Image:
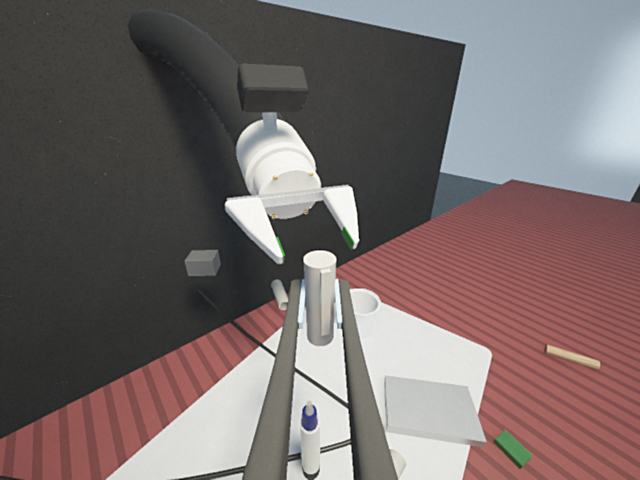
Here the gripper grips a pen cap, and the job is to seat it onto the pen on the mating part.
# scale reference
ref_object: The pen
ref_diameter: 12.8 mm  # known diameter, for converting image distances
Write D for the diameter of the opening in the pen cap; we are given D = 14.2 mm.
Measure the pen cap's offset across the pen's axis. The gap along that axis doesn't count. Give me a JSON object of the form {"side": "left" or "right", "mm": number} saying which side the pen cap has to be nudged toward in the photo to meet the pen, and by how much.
{"side": "left", "mm": 8.2}
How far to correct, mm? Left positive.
8.2 mm
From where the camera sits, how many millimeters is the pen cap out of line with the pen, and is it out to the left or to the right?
8.2 mm, to the right
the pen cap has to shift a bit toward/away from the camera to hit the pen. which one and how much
toward, 4.2 mm
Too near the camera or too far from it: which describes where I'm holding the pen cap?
Too far from it.
